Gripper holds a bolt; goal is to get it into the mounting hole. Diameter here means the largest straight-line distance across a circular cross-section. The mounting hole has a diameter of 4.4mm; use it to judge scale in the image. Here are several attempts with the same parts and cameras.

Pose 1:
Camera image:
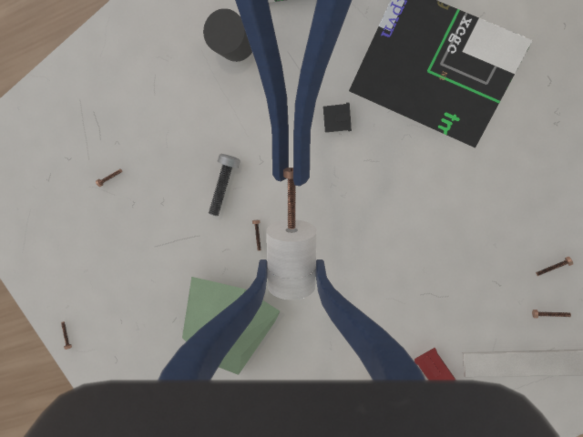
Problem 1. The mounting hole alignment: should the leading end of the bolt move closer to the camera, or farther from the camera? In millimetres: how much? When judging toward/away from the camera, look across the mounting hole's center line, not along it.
0.0 mm

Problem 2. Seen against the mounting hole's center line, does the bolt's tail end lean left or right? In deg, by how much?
0.0°

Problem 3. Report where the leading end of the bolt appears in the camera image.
[291, 227]

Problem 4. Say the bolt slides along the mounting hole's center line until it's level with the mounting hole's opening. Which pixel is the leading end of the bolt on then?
[291, 230]

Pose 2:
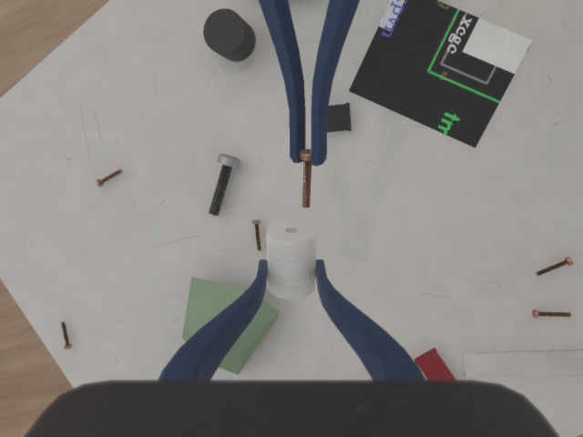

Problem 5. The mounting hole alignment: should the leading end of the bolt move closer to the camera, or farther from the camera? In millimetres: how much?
Closer, 7.9 mm

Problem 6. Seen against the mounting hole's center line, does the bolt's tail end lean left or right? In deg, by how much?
Right, 1.1°

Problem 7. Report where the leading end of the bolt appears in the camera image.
[306, 206]

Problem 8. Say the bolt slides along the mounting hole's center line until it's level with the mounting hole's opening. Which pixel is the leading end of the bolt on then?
[305, 221]

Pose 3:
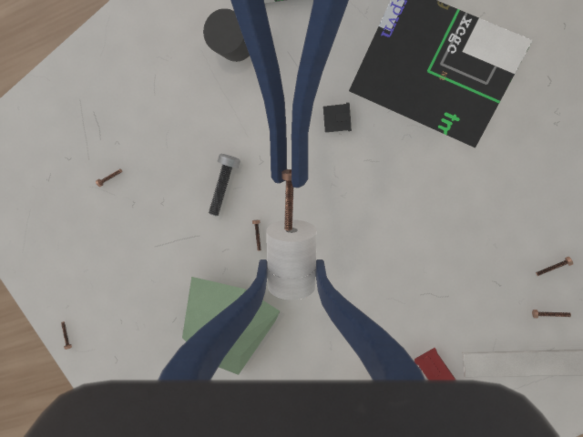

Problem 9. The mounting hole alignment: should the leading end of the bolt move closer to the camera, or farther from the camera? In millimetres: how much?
Closer, 0.5 mm

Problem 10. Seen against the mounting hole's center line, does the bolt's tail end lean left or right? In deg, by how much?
Right, 1.8°

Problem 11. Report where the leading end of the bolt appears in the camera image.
[288, 229]

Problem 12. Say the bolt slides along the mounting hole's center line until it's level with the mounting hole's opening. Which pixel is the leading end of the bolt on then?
[288, 229]
